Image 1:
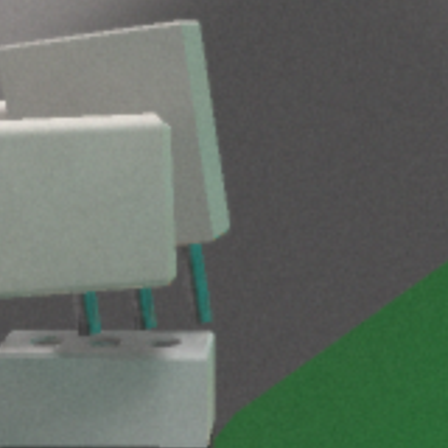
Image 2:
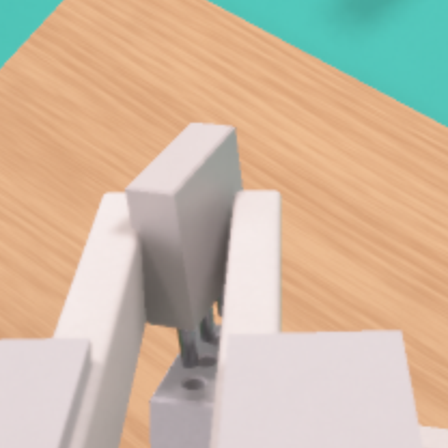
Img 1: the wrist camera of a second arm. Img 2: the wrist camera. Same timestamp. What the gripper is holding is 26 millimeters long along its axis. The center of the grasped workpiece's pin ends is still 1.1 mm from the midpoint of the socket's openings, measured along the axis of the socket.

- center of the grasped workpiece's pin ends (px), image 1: [145, 327]
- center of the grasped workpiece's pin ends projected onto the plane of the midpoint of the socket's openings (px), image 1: [145, 339]
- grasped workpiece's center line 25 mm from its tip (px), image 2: [183, 161]
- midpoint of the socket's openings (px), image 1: [105, 341]

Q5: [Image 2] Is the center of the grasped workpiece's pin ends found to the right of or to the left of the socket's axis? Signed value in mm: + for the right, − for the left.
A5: +0.3

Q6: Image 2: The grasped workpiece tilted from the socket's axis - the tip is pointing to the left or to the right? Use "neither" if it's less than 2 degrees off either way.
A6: right

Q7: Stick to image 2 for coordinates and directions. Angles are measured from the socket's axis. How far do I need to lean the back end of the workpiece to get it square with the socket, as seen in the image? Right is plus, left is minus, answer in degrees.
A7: 6.2°

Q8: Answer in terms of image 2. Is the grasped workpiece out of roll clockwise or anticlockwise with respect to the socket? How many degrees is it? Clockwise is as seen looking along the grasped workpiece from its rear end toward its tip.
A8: clockwise, 9.4 degrees
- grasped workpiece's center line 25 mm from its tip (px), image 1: [100, 43]
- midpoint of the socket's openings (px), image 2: [206, 360]

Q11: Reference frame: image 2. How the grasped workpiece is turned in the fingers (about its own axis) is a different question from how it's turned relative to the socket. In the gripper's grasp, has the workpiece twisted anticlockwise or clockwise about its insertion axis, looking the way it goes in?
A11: Clockwise

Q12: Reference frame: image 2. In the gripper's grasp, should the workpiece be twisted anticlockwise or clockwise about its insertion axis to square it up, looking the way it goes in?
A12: Anticlockwise

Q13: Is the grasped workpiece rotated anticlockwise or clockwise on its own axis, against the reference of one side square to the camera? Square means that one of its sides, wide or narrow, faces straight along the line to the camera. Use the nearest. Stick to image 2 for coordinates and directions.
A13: clockwise
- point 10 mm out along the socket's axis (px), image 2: [205, 285]
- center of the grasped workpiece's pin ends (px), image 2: [208, 337]
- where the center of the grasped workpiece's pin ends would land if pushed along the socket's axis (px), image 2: [208, 345]

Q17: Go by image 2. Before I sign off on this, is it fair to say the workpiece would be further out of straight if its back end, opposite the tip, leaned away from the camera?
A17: No

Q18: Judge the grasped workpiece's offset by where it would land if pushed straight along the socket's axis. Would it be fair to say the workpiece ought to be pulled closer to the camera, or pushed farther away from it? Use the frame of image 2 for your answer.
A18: pulled
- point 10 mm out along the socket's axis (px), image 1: [103, 229]
